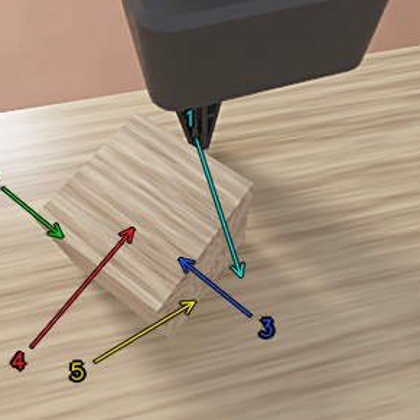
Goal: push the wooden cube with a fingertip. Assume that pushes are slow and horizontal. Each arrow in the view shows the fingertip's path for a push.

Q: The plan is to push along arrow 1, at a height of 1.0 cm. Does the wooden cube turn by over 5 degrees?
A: Yes
